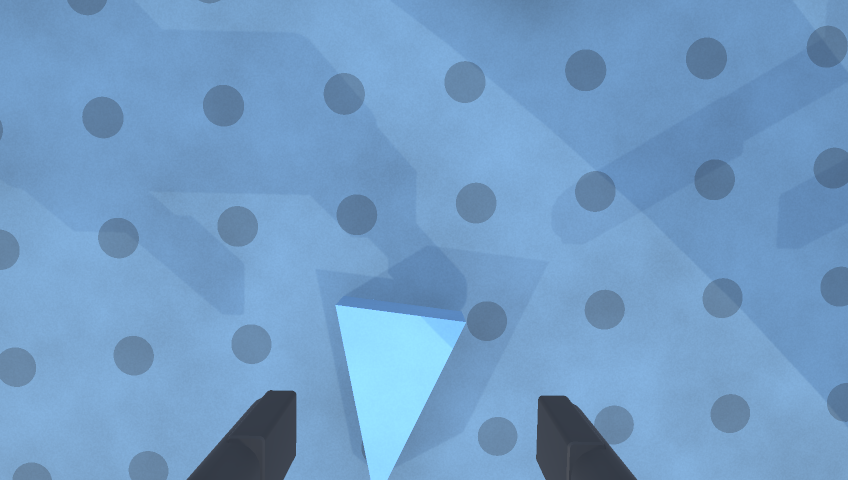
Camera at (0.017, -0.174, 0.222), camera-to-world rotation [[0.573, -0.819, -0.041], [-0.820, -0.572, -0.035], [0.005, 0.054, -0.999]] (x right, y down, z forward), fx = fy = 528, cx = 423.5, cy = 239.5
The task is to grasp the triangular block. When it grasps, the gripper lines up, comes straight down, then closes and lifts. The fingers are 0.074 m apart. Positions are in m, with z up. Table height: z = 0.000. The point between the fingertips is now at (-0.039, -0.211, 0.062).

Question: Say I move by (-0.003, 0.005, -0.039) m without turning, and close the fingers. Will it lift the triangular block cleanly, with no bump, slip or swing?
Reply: No.
